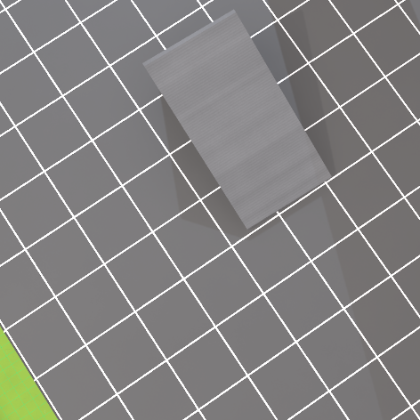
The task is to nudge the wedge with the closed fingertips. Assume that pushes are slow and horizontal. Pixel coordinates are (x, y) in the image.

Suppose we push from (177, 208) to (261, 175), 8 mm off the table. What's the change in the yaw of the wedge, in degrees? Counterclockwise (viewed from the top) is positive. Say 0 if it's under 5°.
25
